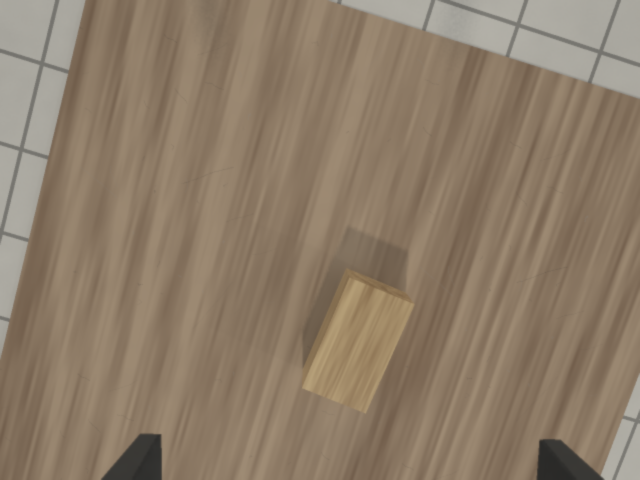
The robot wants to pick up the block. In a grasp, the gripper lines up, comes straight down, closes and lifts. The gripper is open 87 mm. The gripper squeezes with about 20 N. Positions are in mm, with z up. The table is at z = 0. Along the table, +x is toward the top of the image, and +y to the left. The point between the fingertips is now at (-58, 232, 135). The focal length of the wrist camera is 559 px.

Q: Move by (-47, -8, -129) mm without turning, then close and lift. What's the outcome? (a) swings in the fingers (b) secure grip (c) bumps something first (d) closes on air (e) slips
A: d

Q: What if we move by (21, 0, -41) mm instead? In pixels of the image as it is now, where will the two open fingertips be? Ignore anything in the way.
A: (196, 324) and (486, 329)

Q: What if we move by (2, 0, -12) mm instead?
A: (174, 430) and (518, 435)
